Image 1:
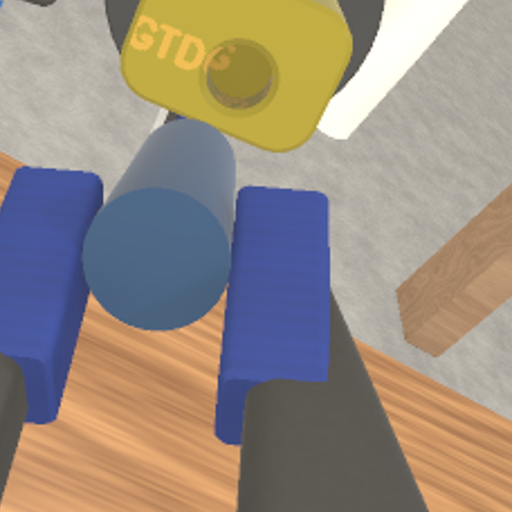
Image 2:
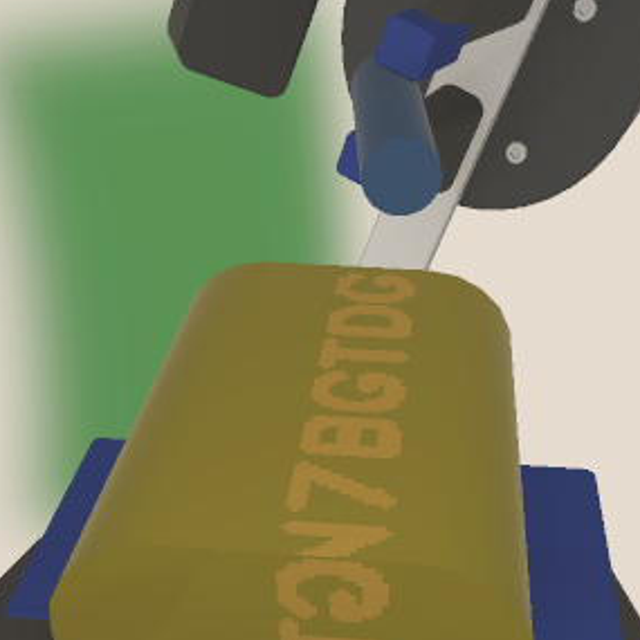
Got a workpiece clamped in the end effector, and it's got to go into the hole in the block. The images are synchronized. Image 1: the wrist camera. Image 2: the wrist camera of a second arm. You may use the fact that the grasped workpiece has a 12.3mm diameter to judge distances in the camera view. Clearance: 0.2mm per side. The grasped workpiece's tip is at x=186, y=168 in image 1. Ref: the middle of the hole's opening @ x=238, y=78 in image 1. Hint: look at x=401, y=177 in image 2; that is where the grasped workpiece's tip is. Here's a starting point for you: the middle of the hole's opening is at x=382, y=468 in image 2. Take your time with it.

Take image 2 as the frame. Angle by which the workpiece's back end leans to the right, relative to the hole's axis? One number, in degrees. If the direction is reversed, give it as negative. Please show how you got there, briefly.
Tip at x=401, y=177
30 mm back along its center line: x=388, y=107
If it were straight, that would be at x=410, y=113
The difference has a component of 23.3 px to the left
At about 5.69 px/mm, that's 23.3 / 5.69 = 4.1 mm
Its back end leans asin(4.1 / 30) = 8° that way, so its tip points to the right
Answer: -8
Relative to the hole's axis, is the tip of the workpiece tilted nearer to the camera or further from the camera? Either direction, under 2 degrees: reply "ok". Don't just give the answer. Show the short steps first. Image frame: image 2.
Tip at x=401, y=177
30 mm back along its center line: x=388, y=107
If it were straight, that would be at x=410, y=113
The difference has a component of 3.8 px nearer to the camera
At about 5.84 px/mm, that's 3.8 / 5.84 = 0.7 mm
Its back end leans asin(0.7 / 30) = 1° that way, so its tip points further from the camera
Answer: ok
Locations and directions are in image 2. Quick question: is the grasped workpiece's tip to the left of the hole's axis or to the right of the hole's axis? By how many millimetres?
left, 2.1 mm
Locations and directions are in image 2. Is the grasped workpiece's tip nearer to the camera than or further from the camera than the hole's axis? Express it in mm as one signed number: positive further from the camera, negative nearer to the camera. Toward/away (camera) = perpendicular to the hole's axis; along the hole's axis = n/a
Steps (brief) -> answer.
Image 2: tip at x=401, y=177, hole at x=382, y=468
Image 1: tip at x=186, y=168, hole at x=238, y=78
Let g be the gap along the axis, d the offset away from image 2's camera, and s the offset to the right in image 2
s ≈ -2.1 mm
In image 2 it looks 43.9 mm out along the axis: 0.62 g - 0.78 d - 0.01 s = 43.9
In image 1 it looks -4.9 mm across the axis (right is positive): 0.98 d - 0.2 s = -4.9
Solving: g = 63.9 mm, d = -5.4 mm
Answer: -5.4
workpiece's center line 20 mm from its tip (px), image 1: x=174, y=204
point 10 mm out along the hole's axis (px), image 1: x=237, y=91
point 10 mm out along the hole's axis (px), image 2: x=388, y=411
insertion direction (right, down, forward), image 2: [-0.08, 0.63, -0.77]
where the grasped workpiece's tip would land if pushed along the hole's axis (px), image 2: x=366, y=422
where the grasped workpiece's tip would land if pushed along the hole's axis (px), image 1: x=215, y=59
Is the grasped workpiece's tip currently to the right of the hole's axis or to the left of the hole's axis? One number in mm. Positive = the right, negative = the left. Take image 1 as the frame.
-4.5
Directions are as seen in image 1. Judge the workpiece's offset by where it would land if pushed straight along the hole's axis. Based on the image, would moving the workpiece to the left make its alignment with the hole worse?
Yes
